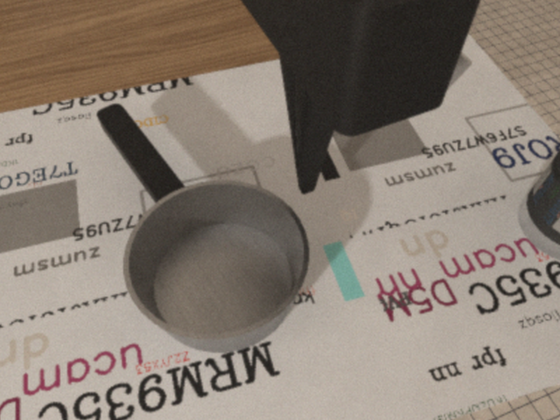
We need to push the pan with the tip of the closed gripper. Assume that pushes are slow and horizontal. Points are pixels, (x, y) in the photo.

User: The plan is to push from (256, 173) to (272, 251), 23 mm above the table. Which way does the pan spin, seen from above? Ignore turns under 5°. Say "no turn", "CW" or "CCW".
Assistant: CW
